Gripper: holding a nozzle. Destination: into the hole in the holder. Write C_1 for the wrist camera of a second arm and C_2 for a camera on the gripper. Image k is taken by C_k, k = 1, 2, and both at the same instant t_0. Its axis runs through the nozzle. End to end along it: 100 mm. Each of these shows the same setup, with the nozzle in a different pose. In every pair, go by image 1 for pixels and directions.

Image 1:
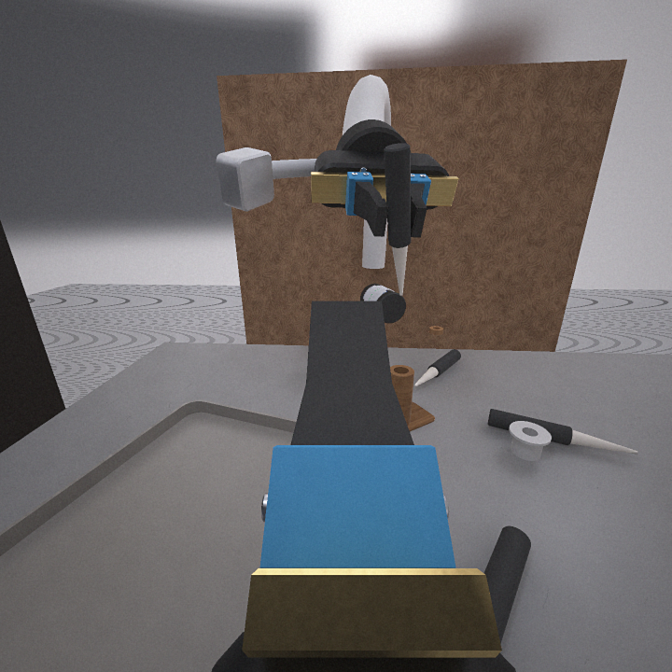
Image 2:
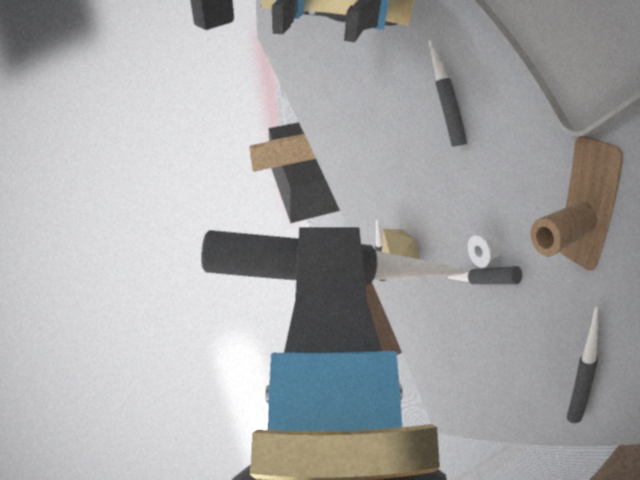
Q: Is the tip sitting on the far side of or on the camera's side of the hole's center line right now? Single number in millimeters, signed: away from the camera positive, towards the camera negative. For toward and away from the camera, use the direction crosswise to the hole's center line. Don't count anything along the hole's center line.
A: -1

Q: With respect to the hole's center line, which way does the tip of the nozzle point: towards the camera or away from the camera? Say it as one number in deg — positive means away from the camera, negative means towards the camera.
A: 20

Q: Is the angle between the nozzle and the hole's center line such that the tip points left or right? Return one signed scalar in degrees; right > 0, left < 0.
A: 4
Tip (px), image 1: [401, 294]
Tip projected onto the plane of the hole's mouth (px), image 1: [396, 370]
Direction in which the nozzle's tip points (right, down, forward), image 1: [0.15, 0.76, 0.64]
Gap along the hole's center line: 63 mm

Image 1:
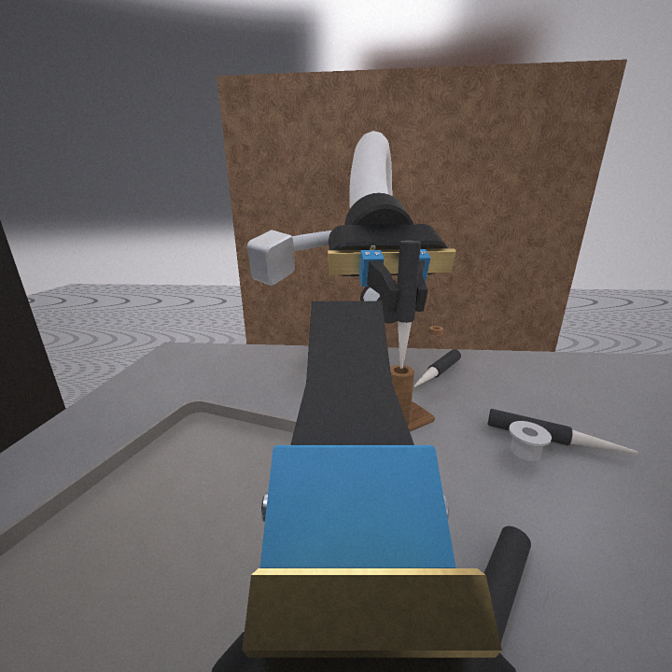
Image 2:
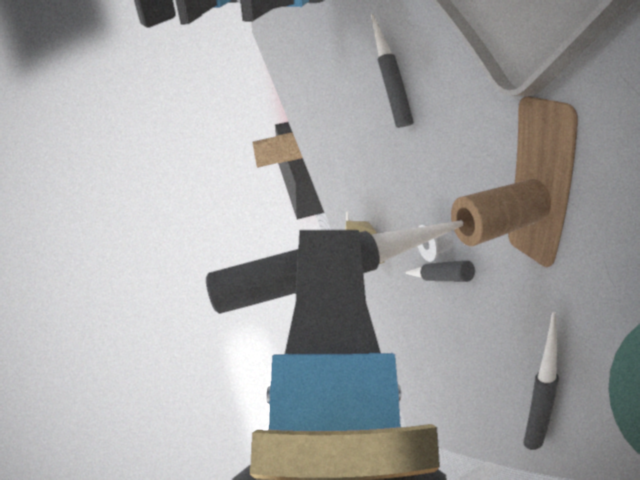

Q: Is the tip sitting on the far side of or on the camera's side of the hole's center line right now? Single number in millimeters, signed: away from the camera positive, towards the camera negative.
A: 0

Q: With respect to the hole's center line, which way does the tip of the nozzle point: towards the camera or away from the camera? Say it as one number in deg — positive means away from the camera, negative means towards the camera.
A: 0

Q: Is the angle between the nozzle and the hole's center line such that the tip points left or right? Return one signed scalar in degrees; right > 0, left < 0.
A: 0
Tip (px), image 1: [401, 367]
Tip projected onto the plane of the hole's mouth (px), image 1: [401, 370]
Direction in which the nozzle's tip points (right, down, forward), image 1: [0.01, 0.93, 0.36]
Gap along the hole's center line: 2 mm
